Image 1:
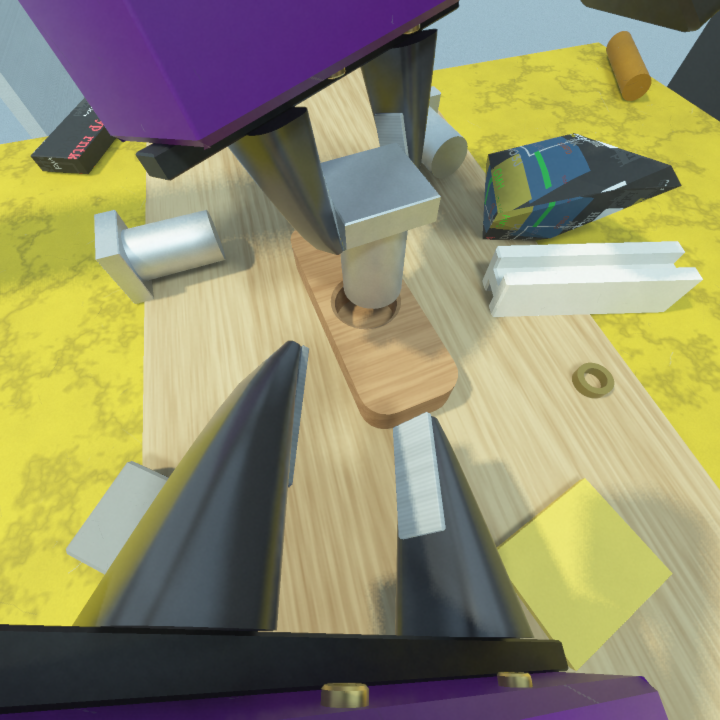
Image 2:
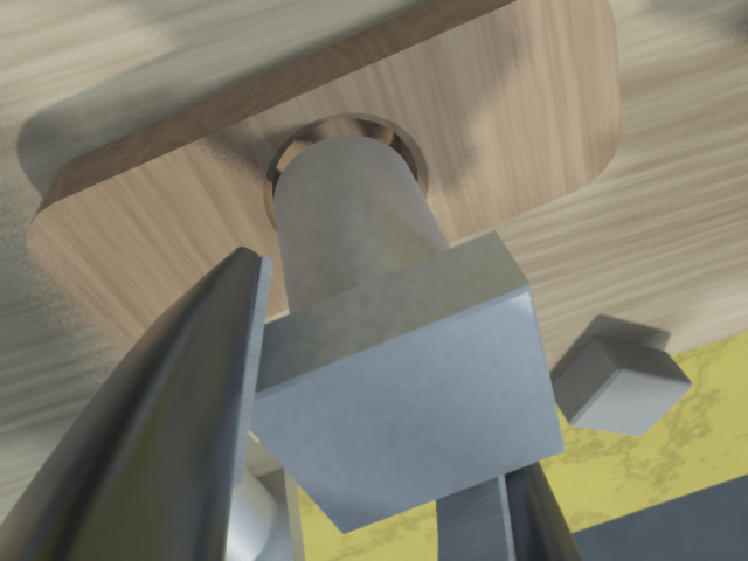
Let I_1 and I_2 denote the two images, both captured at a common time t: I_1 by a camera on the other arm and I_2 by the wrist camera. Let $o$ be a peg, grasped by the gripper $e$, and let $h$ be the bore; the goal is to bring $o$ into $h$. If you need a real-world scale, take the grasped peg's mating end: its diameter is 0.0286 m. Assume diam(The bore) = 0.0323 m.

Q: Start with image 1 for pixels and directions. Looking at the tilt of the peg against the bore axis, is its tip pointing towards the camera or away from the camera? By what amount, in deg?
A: 0°
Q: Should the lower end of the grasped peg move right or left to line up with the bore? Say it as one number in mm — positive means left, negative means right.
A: 3
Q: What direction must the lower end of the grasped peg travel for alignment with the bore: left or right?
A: Left
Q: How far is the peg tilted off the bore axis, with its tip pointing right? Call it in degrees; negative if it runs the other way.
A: 1
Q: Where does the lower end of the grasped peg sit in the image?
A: (372, 285)
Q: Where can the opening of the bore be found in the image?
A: (365, 300)
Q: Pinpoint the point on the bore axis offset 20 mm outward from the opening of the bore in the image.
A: (366, 272)
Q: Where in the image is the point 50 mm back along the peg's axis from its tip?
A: (372, 196)
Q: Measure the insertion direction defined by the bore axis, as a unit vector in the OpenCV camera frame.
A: [0.00, 0.49, 0.87]
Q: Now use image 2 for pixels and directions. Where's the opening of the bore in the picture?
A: (348, 193)
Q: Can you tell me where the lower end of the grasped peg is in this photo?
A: (345, 201)
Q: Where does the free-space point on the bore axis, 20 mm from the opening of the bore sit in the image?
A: (365, 245)
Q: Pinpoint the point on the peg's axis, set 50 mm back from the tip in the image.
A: (407, 392)
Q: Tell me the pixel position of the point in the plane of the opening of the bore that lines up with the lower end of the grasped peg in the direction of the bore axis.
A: (338, 181)
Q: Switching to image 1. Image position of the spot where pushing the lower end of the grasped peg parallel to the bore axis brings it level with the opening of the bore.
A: (371, 296)
